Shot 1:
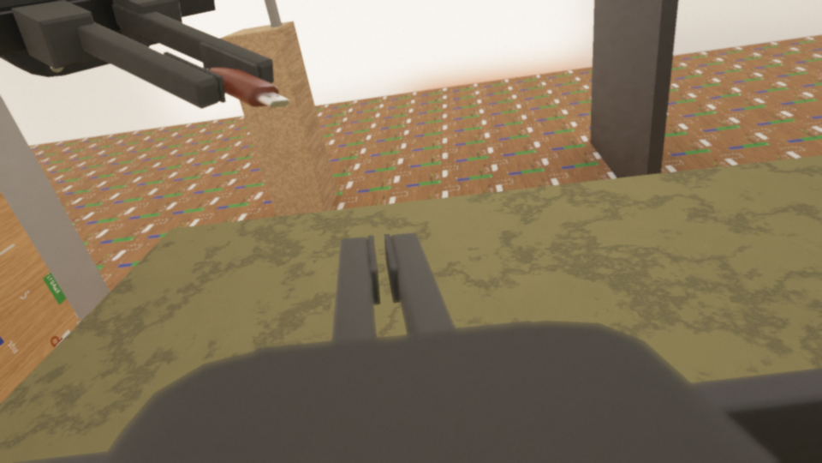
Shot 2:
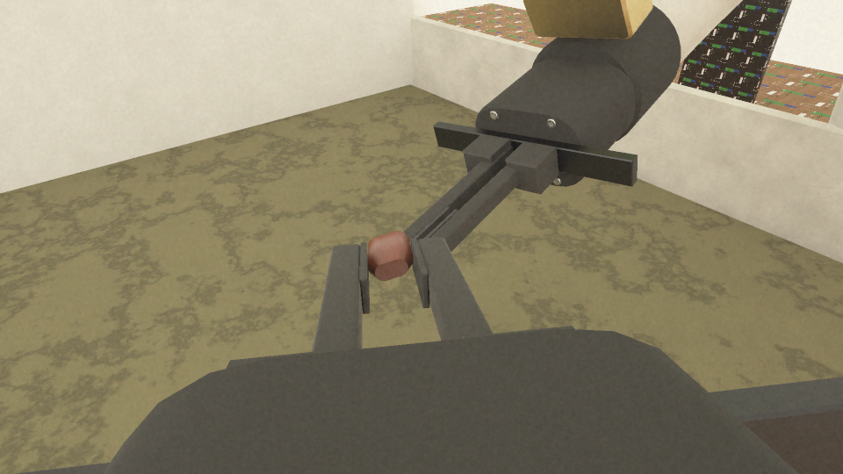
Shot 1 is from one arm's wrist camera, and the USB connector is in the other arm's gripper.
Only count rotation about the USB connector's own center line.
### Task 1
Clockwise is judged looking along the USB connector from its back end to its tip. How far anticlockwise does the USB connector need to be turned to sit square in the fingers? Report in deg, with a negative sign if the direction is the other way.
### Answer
-14
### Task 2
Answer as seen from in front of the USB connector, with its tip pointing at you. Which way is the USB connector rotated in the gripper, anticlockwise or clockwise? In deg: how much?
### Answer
Clockwise, 14 degrees
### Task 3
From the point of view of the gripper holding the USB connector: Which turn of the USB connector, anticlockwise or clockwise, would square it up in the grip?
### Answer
Clockwise
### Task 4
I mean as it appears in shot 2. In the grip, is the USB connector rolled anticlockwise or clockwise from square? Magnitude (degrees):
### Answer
Anticlockwise, 14 degrees
